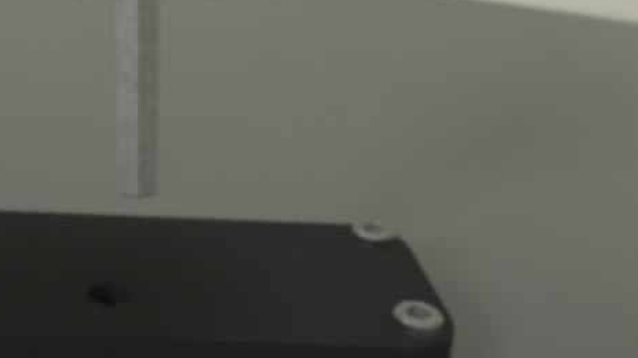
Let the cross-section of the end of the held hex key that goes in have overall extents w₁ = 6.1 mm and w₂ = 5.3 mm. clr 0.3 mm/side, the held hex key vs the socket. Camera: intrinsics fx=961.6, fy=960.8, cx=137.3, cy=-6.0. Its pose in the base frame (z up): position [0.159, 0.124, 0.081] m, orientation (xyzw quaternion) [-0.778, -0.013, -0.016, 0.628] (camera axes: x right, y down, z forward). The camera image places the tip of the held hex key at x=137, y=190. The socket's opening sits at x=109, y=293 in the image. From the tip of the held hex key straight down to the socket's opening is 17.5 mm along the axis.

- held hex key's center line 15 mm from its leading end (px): x=137, y=82
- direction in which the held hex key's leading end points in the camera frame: [0.00, 0.98, 0.21]
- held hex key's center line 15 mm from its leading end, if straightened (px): x=142, y=82
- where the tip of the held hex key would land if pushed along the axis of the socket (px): x=132, y=309
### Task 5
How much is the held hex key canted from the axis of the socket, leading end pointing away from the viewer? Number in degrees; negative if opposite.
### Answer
0
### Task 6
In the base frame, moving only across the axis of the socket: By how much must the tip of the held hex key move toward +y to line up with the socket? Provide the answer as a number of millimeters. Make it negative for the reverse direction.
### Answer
3.9
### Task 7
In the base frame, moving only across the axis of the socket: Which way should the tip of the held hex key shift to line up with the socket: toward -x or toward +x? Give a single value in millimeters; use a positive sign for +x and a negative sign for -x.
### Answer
-3.3
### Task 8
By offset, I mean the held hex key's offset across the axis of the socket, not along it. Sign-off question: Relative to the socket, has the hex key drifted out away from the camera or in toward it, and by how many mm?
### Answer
In toward the camera, 3.9 mm
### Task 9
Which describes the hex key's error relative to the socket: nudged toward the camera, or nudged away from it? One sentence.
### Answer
It's nudged toward the camera.
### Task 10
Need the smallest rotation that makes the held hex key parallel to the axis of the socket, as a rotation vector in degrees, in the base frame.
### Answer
[0, 2, 0]
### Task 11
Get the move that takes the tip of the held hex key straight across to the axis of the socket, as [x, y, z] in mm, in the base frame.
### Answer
[-3.3, 3.9, 0.0]
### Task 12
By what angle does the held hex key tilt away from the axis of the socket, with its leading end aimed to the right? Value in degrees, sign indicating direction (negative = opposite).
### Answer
2
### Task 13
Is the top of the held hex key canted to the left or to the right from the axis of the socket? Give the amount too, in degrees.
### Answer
2 degrees left
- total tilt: 2 degrees
